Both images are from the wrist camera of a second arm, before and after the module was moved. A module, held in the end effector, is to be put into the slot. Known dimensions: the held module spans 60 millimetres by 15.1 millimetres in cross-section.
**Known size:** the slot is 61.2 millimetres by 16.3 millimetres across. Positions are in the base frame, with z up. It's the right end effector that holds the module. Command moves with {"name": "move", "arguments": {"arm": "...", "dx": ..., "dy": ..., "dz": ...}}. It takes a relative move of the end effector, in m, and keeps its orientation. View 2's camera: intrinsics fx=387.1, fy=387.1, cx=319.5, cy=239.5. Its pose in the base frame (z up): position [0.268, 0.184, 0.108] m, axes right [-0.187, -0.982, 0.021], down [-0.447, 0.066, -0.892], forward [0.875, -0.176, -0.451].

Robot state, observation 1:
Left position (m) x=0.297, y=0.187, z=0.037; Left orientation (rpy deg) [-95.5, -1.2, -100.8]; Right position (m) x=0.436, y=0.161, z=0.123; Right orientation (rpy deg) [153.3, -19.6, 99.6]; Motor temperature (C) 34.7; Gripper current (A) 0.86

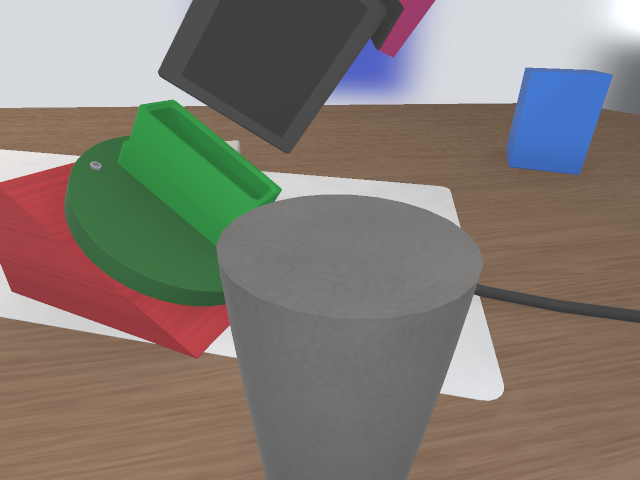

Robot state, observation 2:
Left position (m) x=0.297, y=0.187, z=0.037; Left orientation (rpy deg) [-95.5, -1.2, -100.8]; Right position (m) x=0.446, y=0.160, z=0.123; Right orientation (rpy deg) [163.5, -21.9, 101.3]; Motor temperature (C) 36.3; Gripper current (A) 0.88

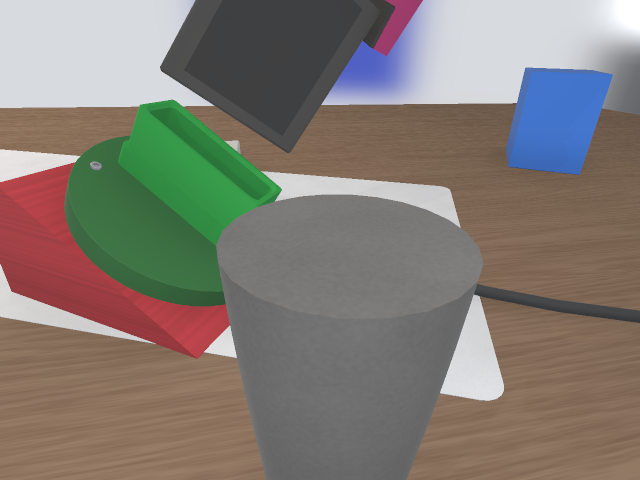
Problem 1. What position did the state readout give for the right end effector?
x=0.446, y=0.160, z=0.123
